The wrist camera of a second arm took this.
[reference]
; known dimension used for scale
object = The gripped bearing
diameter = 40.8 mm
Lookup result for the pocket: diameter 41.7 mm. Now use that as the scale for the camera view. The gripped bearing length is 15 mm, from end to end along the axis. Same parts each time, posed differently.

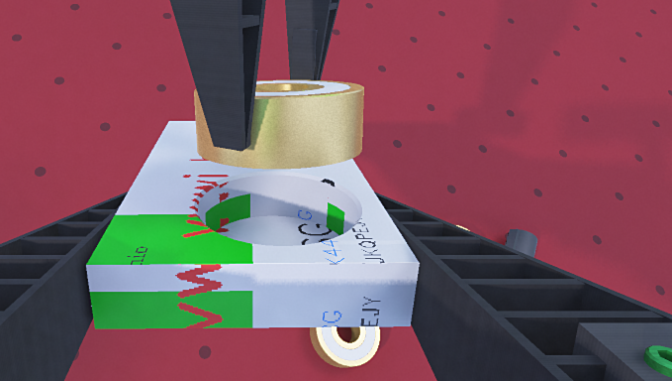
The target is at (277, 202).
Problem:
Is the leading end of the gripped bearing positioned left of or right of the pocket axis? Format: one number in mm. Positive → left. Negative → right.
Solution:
0.0

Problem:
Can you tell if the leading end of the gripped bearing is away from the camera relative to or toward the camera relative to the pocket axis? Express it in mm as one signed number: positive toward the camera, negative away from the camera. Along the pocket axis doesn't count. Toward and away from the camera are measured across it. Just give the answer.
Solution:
0.0
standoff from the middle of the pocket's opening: 15.3 mm

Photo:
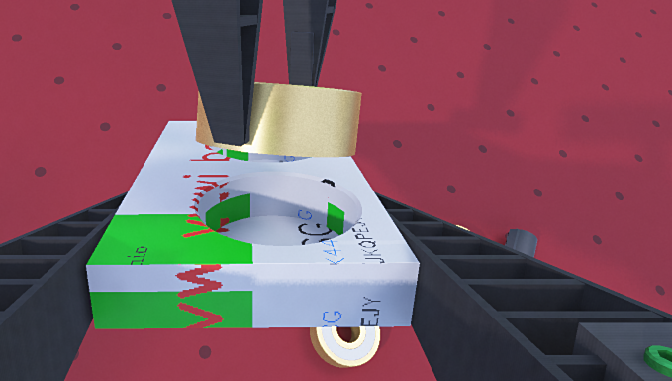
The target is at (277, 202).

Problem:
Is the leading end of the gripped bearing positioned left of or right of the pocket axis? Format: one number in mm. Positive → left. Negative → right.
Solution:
+1.0

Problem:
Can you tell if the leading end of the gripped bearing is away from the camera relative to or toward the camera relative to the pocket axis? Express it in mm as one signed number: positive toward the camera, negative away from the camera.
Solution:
-2.8
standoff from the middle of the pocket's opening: 14.7 mm

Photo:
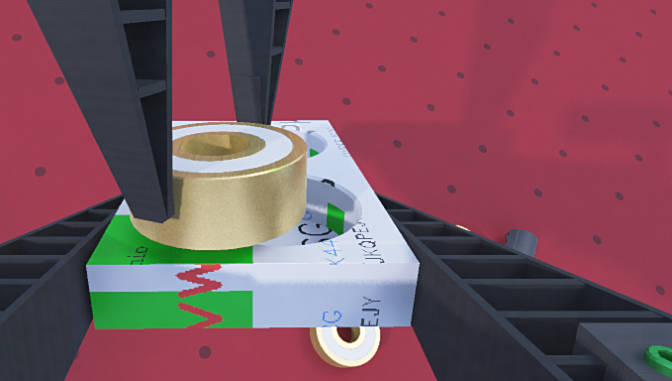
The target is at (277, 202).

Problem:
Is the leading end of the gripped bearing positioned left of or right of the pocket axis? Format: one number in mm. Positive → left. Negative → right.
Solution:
+14.5

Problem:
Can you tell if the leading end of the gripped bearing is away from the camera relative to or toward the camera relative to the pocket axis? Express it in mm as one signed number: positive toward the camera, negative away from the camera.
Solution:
+11.1
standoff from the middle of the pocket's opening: 4.7 mm

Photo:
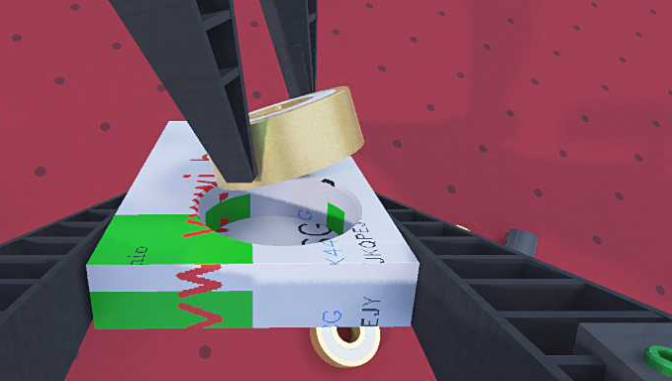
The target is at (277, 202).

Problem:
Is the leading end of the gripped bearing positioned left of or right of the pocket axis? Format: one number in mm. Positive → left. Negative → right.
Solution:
-3.0

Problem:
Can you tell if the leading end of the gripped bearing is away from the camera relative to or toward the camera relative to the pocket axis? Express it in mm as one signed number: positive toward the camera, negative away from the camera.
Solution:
-7.7
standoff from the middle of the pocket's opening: 8.5 mm

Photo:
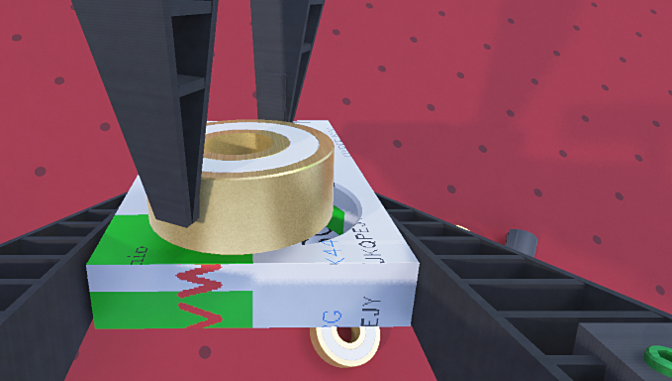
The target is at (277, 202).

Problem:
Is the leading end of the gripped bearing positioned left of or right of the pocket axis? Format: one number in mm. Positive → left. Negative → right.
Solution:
+8.8

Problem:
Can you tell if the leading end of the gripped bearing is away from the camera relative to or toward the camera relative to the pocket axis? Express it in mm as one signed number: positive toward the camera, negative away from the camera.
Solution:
+15.8
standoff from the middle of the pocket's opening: 6.5 mm

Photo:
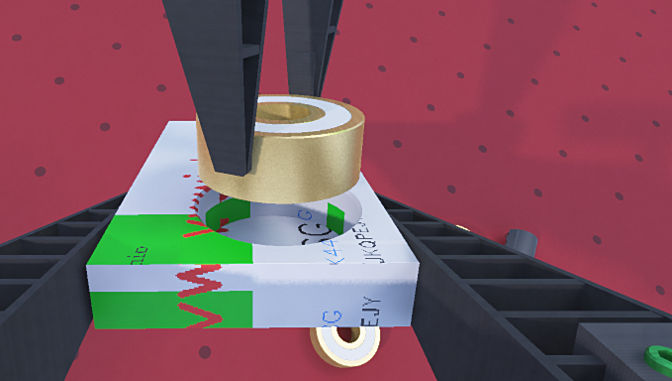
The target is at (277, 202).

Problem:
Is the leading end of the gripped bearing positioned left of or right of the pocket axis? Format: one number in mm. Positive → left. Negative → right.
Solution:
0.0

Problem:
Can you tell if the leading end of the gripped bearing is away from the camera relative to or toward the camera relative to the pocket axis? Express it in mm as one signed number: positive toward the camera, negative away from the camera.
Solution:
0.0
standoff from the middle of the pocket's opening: 9.5 mm

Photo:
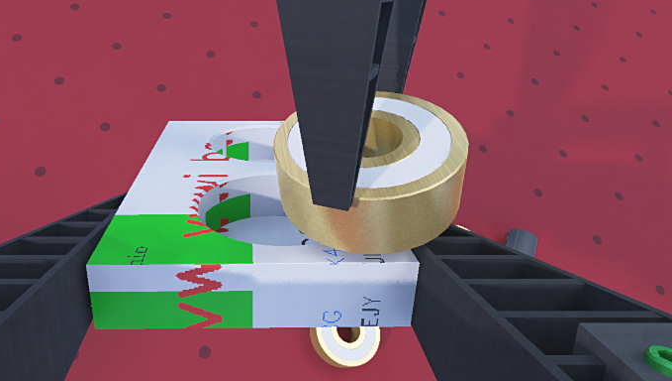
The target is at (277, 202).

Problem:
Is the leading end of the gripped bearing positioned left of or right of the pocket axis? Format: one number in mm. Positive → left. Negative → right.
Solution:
-21.5

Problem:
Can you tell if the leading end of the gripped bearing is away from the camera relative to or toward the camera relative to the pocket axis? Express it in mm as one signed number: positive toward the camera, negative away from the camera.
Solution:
+5.8
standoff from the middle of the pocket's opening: 8.2 mm

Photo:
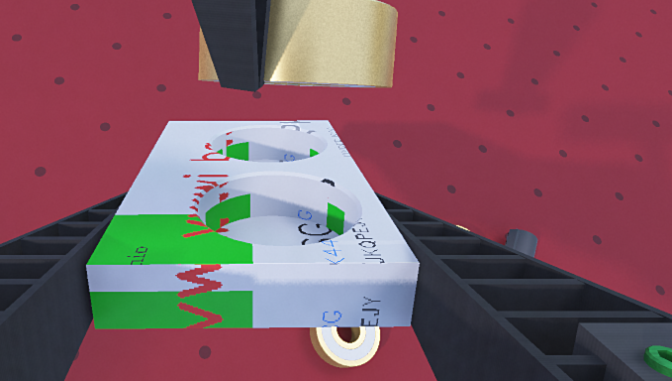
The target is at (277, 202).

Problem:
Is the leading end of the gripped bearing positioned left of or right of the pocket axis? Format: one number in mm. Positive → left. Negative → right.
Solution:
-3.0

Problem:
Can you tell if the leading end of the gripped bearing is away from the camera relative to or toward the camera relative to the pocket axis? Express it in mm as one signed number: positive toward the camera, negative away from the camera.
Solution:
+10.4
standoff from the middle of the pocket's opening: 33.2 mm
